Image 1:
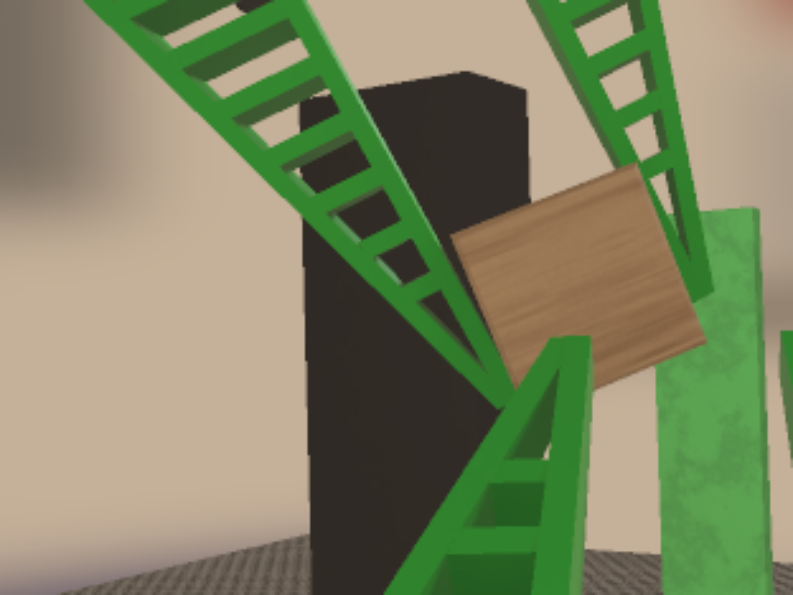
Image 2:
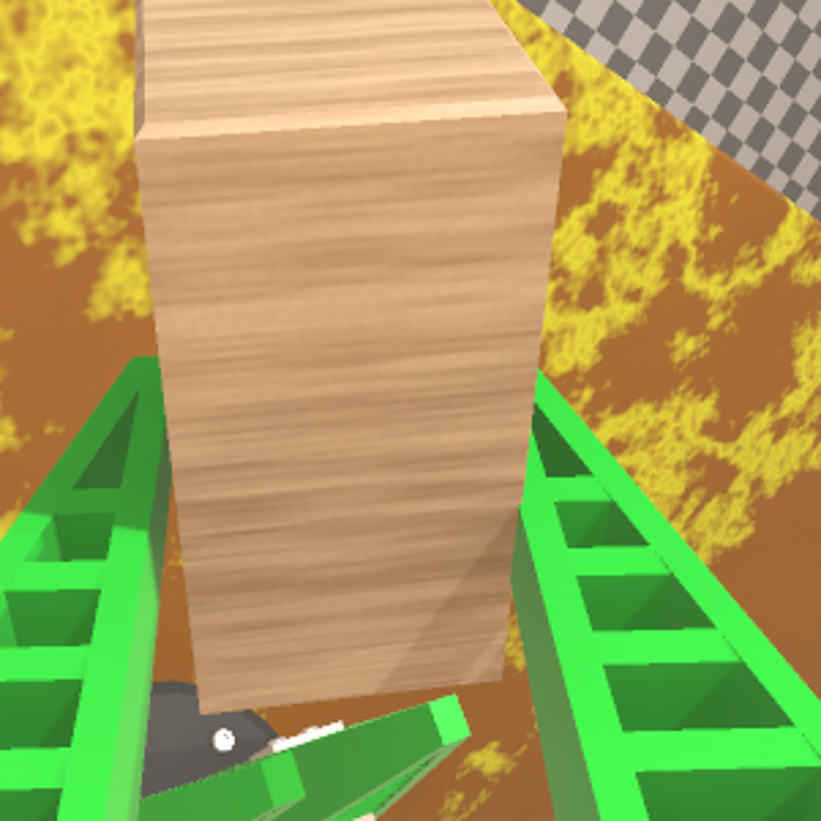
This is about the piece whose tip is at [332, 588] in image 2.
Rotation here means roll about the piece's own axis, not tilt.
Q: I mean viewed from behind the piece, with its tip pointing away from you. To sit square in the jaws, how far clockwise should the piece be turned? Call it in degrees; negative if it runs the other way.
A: 5.9
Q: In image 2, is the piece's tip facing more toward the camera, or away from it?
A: Away
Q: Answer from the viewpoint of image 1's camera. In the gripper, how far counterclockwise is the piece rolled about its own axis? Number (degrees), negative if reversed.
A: -5.9
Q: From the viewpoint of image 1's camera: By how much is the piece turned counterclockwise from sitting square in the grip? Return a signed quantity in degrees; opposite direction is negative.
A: -5.9
